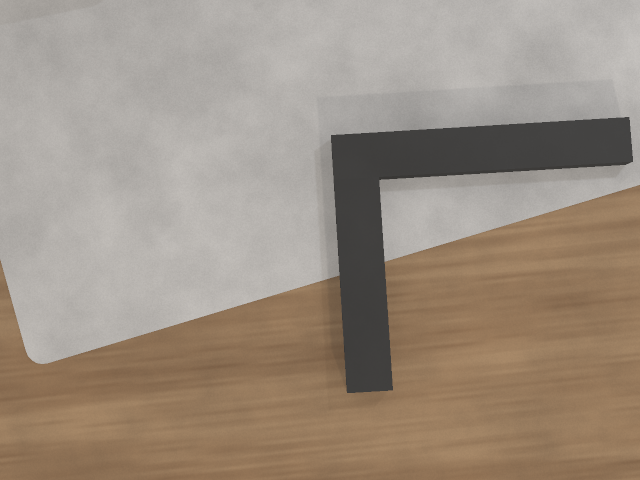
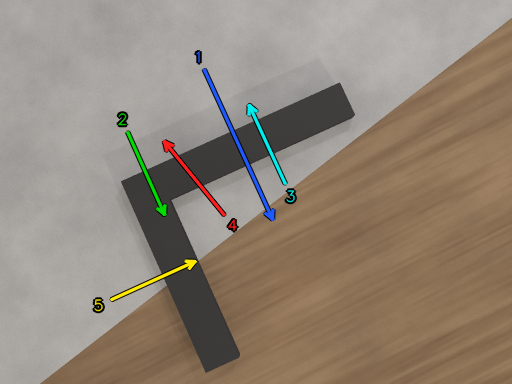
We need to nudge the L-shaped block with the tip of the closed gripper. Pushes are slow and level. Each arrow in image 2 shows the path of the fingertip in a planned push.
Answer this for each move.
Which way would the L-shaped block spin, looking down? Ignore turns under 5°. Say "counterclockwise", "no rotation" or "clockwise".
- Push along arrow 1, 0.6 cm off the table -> clockwise
